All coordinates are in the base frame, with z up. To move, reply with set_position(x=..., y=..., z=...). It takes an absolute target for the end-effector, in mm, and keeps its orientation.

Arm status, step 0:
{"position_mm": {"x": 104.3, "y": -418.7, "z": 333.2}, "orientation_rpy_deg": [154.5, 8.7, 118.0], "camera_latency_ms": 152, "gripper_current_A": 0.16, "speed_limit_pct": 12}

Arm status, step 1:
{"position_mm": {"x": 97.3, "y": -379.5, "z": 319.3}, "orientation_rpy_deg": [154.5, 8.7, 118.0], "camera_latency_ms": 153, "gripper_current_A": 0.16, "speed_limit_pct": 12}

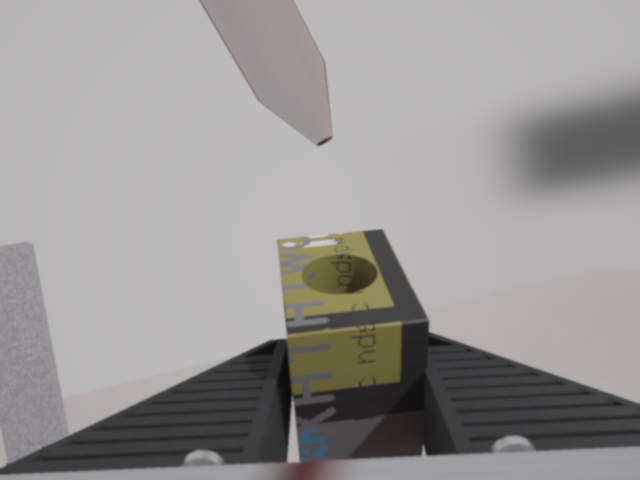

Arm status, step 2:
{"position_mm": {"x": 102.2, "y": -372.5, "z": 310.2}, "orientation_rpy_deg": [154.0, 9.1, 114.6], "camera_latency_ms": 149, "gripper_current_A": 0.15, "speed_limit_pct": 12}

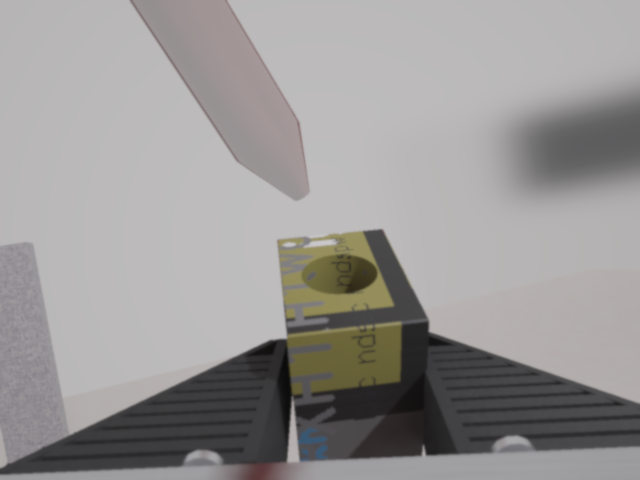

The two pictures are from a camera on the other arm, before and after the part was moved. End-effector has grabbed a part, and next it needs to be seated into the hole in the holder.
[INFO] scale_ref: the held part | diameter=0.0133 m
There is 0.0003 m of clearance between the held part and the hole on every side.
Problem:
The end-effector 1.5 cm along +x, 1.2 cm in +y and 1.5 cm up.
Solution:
set_position(x=117.2, y=-360.5, z=325.2)
